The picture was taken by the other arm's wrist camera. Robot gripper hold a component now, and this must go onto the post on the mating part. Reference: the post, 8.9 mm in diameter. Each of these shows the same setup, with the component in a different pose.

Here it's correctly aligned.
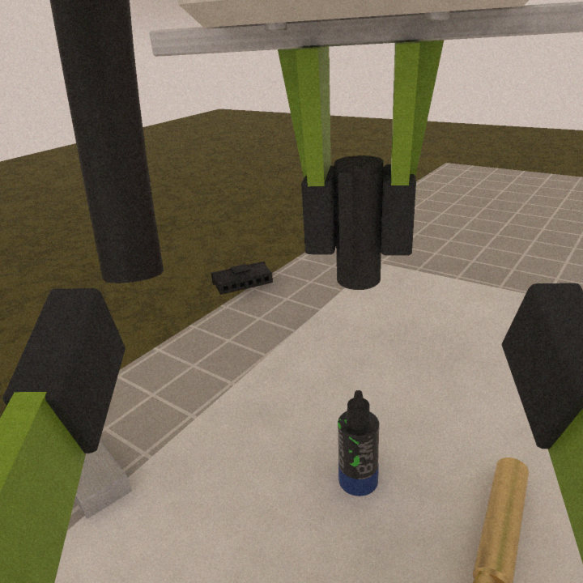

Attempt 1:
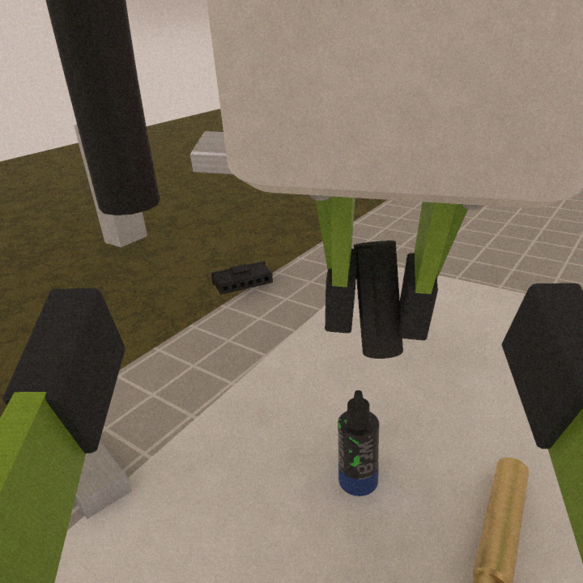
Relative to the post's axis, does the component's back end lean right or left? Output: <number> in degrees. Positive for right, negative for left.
-5.3

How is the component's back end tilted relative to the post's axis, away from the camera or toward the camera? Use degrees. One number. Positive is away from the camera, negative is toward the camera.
18.7

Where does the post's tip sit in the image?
(358, 392)

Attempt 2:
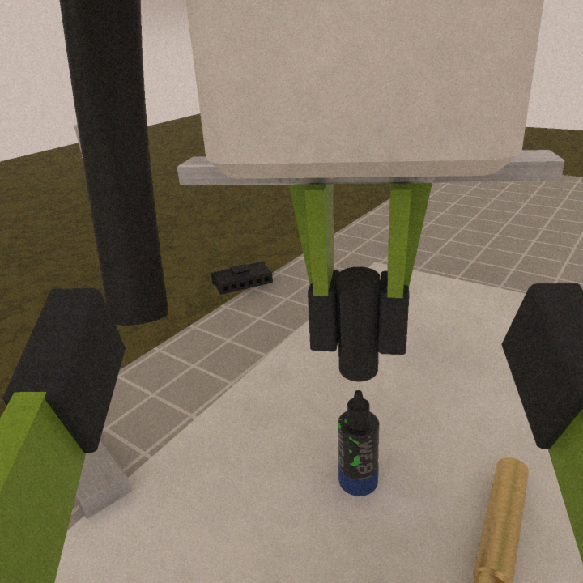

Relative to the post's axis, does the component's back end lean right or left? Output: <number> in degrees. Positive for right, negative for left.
-0.3

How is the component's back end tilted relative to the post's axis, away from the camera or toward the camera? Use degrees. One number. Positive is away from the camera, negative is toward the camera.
-3.1

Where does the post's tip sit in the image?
(358, 392)
